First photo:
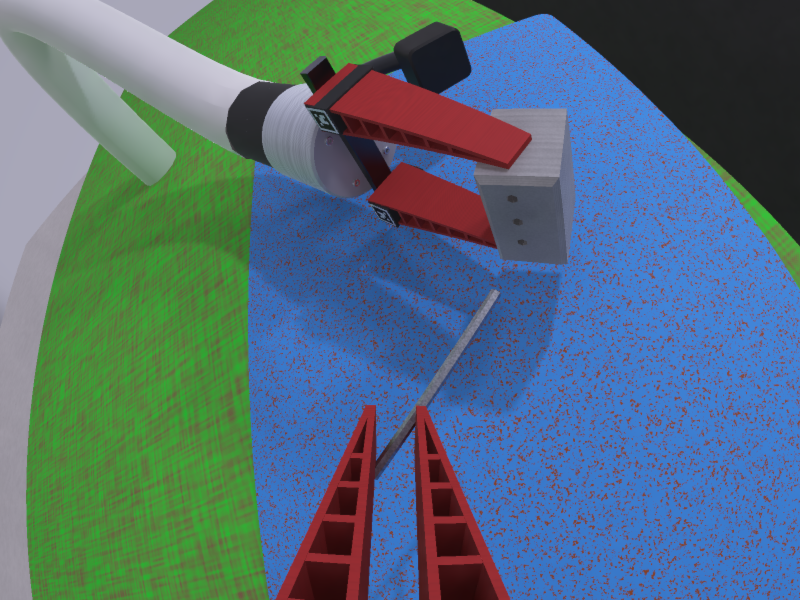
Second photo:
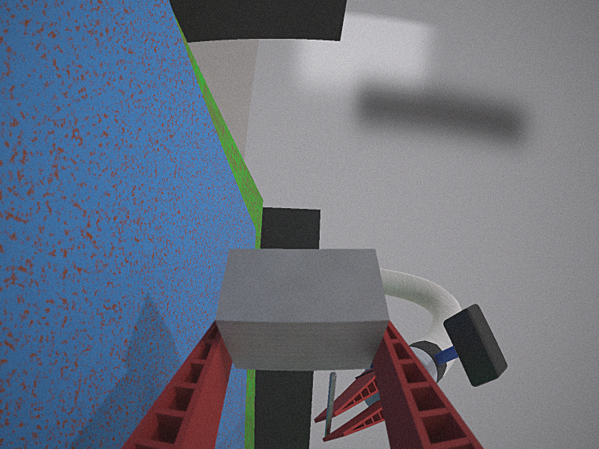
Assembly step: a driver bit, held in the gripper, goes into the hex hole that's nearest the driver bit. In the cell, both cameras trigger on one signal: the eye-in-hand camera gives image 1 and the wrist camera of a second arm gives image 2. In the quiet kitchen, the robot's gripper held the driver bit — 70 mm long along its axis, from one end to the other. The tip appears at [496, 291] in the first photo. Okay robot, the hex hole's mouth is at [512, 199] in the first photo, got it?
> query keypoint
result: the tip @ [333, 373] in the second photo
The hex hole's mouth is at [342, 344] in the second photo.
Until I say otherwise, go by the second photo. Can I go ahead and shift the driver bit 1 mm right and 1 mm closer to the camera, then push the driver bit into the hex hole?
No. Swing the driver bit's rear end 5° left and 18° farther from the camera, pivoting on its tip. Then make that move, and slide it straight in.
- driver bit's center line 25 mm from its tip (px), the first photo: [455, 355]
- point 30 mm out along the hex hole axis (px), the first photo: [496, 267]
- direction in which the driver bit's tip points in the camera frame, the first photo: [0.56, -0.80, 0.22]
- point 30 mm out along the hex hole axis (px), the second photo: [336, 370]
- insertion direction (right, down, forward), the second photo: [0.00, -0.74, -0.67]
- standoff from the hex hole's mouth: 39 mm
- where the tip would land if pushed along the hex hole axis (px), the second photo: [340, 341]
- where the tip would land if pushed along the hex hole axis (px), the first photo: [517, 200]
